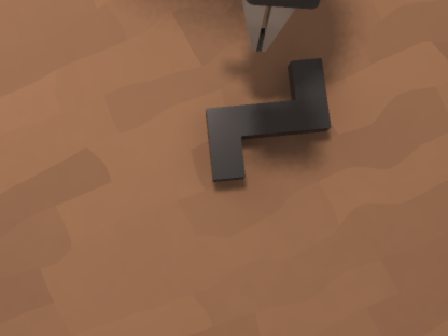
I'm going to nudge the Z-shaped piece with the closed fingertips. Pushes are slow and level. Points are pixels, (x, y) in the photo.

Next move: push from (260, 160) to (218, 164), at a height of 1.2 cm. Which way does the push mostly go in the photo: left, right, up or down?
left

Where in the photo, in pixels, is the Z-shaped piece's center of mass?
(267, 120)

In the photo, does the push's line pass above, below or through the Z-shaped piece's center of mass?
Below it

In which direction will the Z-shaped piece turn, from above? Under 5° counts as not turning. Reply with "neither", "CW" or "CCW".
CW
